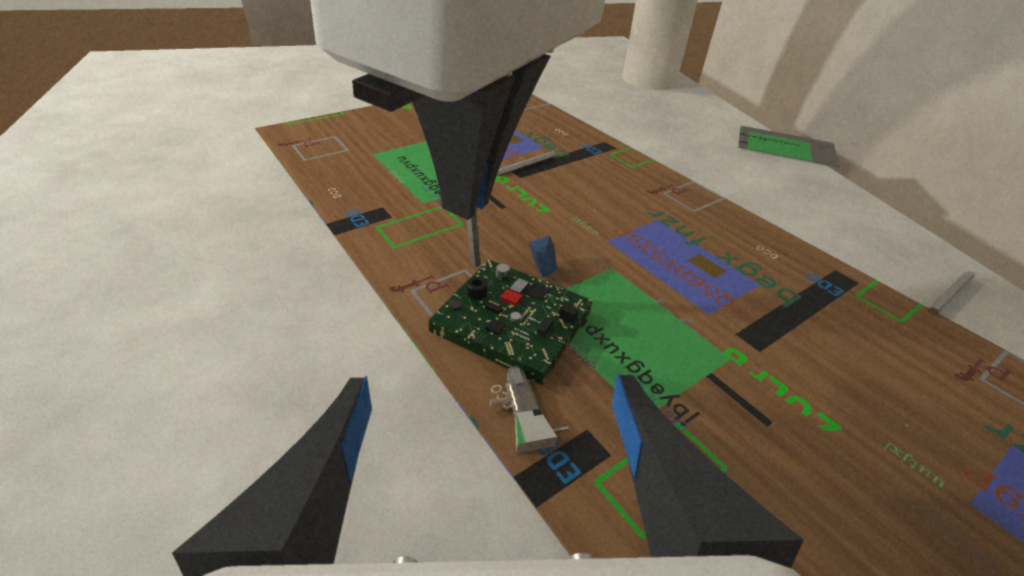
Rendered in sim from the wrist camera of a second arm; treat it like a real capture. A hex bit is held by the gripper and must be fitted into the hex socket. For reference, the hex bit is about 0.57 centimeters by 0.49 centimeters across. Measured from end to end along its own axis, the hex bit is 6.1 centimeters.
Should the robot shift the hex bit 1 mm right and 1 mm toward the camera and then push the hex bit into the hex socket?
No. Swing the hex bit's top 4.0° right and 5.3° away from the camera, pivoting on its leading end. Twist it 5.0° counterclockwise, as seen from its top. Then make that move, and push it straight in.
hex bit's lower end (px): (476, 264)
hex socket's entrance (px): (477, 282)
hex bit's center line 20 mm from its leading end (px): (473, 235)
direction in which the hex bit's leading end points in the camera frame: [0.02, 0.69, 0.72]
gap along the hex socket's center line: 12 mm
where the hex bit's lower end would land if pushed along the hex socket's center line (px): (475, 281)
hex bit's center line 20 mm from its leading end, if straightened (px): (476, 233)
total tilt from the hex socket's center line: 6.7°
